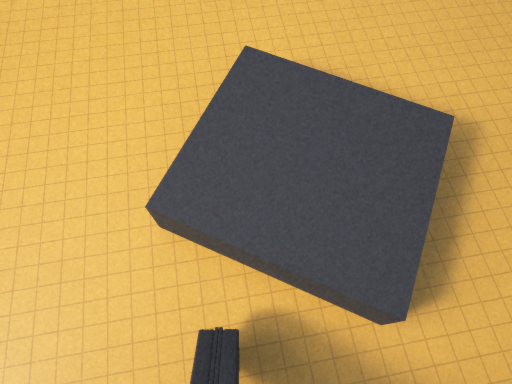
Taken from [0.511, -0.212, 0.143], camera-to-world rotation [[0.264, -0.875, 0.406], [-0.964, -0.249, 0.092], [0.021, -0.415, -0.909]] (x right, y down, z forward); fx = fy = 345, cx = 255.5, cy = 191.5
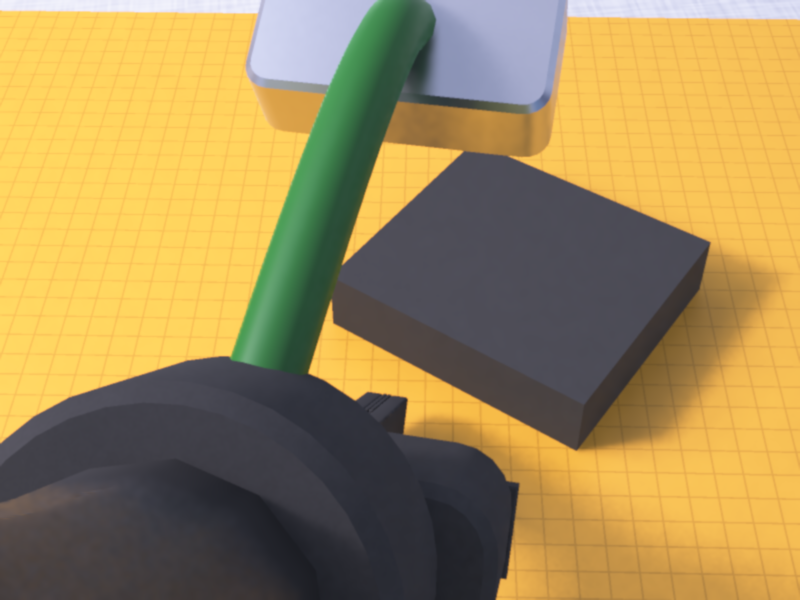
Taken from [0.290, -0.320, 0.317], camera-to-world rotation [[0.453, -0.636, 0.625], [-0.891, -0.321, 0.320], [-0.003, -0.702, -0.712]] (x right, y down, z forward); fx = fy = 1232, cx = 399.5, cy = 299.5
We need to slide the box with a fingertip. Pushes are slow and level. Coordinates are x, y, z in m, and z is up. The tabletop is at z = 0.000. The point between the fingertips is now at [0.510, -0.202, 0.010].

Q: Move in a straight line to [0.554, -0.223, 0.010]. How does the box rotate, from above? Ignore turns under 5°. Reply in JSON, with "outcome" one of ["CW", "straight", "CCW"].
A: {"outcome": "CCW"}

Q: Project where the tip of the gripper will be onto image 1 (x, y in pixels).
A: [304, 245]
